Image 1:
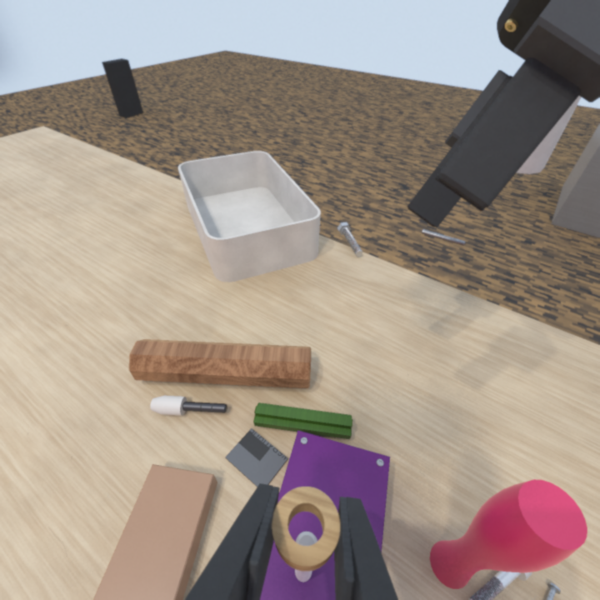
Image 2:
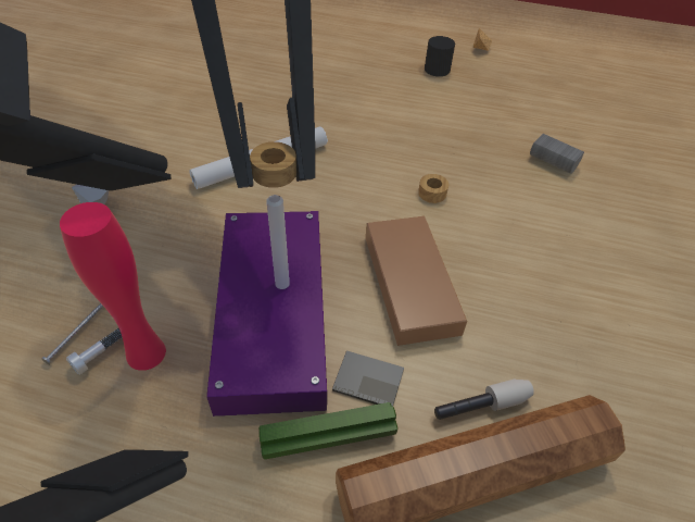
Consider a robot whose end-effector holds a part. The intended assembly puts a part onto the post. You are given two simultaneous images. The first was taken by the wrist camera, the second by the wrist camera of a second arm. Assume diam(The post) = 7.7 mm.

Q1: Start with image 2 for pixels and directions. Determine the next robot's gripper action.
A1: It's lined up and straight, so push it straight on.
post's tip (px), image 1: (306, 544)
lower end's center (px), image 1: (305, 531)
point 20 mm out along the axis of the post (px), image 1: (308, 530)
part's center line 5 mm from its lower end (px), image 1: (305, 527)
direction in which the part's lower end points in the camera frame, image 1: [-0.01, 0.71, 0.70]
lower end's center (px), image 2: (274, 173)
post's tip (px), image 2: (274, 198)
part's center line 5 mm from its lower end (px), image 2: (273, 164)
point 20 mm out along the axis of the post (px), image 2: (271, 164)
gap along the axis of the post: 1.55 cm
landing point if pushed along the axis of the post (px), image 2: (276, 199)
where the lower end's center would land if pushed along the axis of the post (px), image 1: (304, 541)
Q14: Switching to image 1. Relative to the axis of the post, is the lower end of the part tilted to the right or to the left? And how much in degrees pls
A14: 0°
